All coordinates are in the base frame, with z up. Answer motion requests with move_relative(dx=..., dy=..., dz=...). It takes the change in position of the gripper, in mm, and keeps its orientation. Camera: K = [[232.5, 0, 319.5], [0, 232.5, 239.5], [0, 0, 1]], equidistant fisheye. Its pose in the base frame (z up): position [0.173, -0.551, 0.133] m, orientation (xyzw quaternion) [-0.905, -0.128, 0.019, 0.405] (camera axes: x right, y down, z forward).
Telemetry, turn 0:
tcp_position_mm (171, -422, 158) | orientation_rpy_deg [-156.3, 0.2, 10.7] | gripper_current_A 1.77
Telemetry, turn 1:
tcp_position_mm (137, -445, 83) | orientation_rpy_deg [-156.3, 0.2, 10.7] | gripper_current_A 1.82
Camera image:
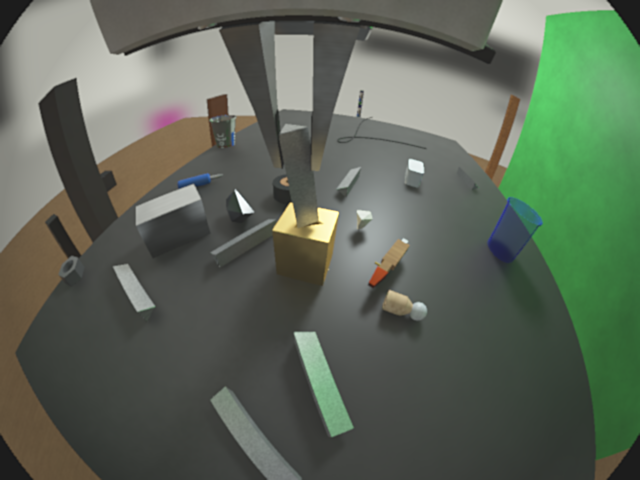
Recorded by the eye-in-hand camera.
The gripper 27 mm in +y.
move_relative(dx=0, dy=27, dz=0)
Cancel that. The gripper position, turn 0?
(171, -422, 158)
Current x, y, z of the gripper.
(137, -445, 83)
